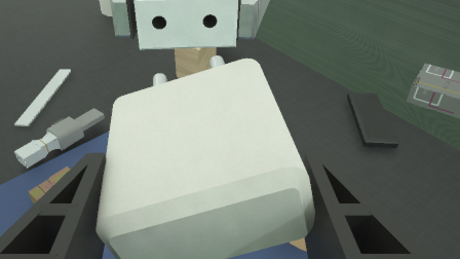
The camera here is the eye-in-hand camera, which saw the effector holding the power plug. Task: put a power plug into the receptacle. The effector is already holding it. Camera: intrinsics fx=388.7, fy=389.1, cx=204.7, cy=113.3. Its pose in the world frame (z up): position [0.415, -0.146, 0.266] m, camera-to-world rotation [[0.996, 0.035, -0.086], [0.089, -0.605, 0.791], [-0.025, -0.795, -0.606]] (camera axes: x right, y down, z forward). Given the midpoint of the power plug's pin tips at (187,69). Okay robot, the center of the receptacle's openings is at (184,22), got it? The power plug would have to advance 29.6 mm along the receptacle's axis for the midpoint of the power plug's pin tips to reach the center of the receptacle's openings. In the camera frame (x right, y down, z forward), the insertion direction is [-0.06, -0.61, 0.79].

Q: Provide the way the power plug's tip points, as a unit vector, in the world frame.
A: [-0.20, 0.98, 0.00]

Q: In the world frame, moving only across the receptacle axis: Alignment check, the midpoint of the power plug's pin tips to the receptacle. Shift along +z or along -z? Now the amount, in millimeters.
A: 3 mm +z

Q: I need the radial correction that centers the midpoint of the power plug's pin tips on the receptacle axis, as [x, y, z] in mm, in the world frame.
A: [-0.3, -0.1, 2.7]

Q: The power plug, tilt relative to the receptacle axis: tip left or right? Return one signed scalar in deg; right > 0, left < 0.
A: -3

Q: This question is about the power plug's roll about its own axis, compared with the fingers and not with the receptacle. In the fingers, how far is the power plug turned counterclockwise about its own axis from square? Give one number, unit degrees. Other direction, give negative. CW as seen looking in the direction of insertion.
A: +16

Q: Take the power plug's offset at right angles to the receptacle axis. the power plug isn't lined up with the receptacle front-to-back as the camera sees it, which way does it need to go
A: forward, toward the camera

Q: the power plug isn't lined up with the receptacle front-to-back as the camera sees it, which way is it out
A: back, away from the camera

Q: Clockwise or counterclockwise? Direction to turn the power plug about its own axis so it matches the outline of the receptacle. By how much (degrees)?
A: 16 degrees clockwise

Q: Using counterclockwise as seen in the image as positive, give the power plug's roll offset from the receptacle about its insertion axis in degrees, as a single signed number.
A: 16
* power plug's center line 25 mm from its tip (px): (194,116)
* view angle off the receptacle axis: 25 degrees
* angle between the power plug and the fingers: 6 degrees
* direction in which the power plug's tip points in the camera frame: [-0.11, -0.60, 0.80]
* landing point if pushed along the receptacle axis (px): (185,28)
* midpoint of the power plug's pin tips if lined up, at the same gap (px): (186,62)
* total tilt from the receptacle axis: 3 degrees
